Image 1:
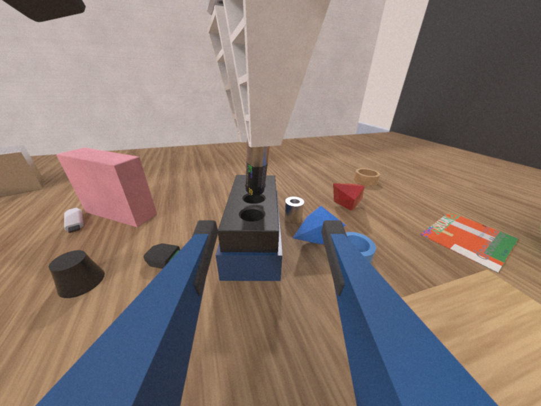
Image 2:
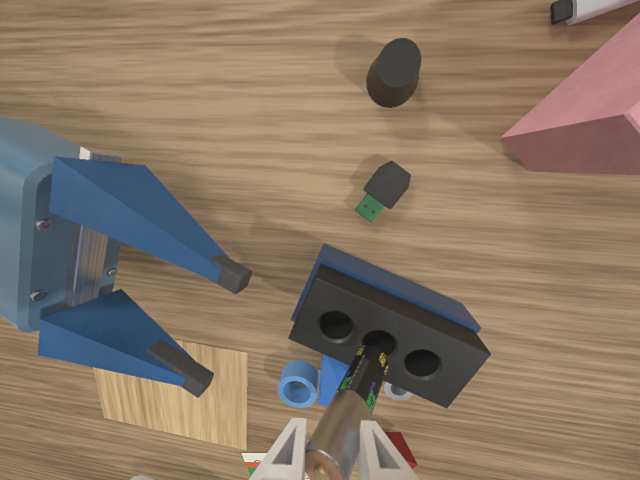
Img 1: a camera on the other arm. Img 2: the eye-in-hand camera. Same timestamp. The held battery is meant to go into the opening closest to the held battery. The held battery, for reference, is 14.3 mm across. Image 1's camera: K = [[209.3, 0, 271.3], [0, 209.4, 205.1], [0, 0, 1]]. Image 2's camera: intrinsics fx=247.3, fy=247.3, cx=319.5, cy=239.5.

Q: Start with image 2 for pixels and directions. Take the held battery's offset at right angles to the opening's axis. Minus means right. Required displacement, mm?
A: -3.6 mm

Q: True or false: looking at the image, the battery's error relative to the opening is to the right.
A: False

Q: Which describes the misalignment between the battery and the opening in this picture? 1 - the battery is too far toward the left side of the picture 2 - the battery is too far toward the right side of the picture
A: 1

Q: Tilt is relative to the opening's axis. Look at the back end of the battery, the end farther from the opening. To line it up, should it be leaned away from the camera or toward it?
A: Away

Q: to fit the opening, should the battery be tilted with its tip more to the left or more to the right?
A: left
